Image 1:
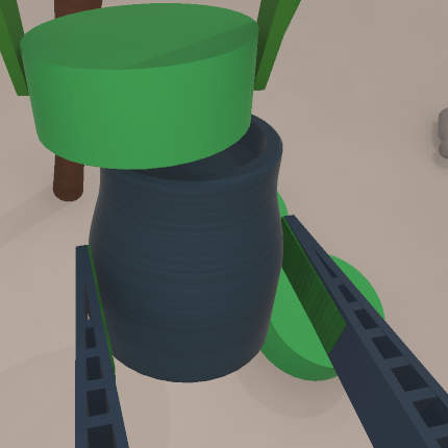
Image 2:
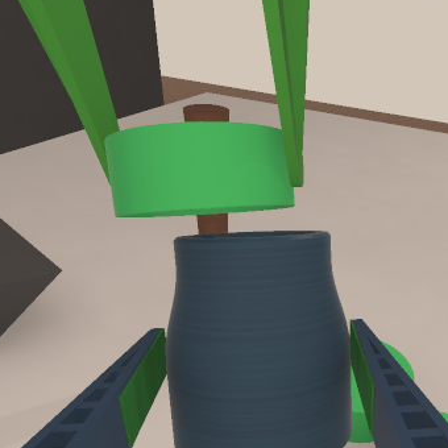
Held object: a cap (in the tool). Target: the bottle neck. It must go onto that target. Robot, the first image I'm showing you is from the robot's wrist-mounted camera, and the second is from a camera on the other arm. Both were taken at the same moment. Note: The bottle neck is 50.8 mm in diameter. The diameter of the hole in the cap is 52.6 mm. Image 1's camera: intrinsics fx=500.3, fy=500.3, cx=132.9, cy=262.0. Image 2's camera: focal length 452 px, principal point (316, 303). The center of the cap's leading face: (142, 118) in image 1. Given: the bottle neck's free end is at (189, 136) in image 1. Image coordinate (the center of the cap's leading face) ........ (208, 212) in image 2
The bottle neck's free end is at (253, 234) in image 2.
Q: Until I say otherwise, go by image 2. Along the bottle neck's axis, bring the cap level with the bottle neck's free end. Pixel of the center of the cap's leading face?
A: (210, 235)

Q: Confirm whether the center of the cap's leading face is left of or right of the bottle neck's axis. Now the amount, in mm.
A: 13.8 mm left

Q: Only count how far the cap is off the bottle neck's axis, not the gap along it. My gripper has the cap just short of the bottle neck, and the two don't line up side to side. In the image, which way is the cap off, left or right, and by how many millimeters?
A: Left, 13.8 mm

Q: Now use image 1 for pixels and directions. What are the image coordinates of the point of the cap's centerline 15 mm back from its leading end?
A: (139, 59)

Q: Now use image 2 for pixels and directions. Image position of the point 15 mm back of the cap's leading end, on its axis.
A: (203, 163)

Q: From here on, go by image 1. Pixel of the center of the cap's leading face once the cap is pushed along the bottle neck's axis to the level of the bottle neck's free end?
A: (143, 145)

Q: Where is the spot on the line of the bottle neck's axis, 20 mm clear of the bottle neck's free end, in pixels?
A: (193, 62)

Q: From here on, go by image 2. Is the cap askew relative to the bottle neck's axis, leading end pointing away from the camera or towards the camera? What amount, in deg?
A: 1 degree towards

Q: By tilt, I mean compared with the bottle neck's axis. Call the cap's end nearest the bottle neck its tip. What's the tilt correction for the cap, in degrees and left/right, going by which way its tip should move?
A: 2° left

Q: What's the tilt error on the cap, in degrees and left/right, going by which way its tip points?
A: 2° right

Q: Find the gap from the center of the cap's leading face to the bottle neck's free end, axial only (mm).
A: 7.6

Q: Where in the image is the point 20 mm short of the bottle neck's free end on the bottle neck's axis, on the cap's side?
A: (249, 171)
